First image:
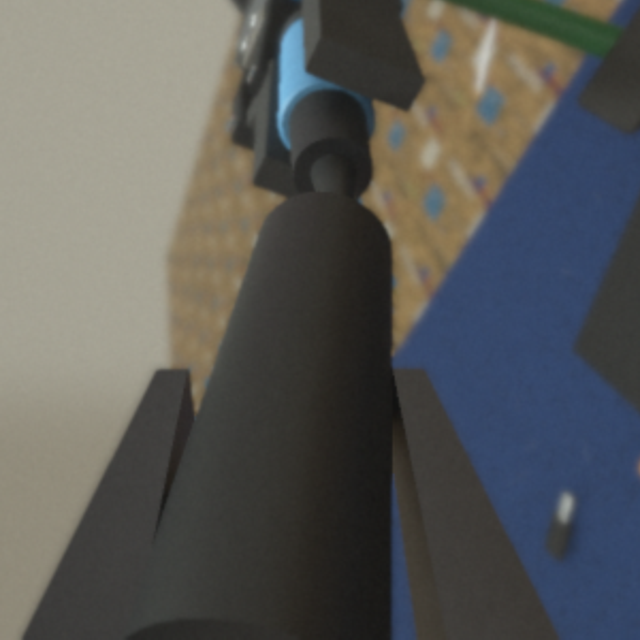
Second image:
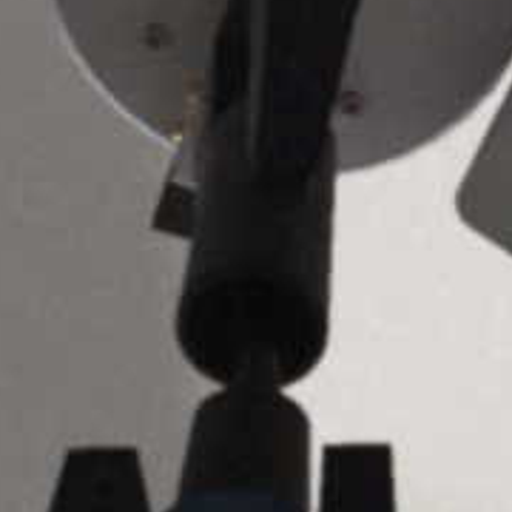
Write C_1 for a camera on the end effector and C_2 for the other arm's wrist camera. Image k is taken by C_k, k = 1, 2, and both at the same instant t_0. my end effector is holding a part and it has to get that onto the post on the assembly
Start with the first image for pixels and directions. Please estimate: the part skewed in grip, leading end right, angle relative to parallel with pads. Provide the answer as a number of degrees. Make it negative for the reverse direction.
9
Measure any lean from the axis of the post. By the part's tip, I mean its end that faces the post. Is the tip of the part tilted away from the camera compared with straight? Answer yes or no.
yes
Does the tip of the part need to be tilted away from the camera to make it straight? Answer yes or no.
no
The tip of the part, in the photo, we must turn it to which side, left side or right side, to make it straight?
left
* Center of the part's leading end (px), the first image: [324, 248]
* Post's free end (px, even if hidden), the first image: [338, 214]
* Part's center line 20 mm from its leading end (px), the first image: [304, 365]
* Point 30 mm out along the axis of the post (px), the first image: [359, 396]
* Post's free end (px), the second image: [259, 357]
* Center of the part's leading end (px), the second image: [252, 331]
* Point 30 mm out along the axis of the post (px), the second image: [277, 197]
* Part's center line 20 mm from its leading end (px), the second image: [262, 246]
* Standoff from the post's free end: 6.5 mm
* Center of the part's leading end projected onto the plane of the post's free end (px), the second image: [247, 369]
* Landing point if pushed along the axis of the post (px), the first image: [322, 219]
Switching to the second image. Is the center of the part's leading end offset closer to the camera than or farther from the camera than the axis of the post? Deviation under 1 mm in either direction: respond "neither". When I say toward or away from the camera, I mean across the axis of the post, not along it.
Farther
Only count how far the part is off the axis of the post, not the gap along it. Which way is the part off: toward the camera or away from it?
Away from the camera, 2.0 mm.
